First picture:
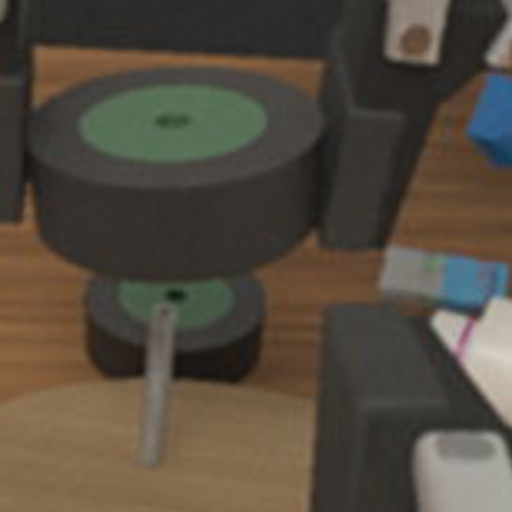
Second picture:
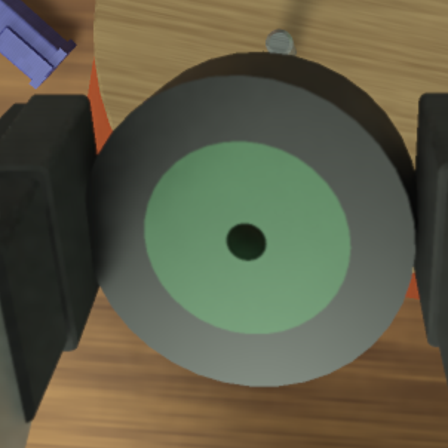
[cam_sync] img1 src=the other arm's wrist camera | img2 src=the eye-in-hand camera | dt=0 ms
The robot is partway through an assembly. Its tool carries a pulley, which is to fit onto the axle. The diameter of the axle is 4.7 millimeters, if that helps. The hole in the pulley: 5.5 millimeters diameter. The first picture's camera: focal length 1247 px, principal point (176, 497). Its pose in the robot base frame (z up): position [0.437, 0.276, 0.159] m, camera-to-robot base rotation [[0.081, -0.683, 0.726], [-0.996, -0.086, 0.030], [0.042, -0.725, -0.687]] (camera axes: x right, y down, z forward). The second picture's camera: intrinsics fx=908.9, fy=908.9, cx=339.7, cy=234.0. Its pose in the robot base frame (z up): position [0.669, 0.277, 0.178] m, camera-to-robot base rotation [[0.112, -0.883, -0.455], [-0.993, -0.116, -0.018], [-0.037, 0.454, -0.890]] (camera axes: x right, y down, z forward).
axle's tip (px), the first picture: (164, 307)
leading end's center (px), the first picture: (177, 214)
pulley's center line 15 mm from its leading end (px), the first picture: (173, 123)
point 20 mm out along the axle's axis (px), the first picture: (174, 197)
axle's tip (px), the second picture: (279, 42)
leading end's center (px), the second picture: (267, 201)
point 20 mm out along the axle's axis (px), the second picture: (274, 34)
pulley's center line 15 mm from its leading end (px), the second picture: (246, 241)
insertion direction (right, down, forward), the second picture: [-0.03, -0.14, 0.99]
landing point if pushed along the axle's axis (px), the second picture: (274, 187)
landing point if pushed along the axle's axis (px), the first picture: (164, 348)

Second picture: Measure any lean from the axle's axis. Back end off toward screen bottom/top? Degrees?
Toward screen bottom, 15°

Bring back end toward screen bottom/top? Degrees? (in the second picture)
Toward screen top, 15°

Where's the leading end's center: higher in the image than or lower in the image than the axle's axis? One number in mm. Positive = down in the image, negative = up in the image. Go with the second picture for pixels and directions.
25

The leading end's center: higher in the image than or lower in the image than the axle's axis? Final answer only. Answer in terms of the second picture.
lower

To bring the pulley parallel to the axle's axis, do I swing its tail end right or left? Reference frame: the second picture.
right
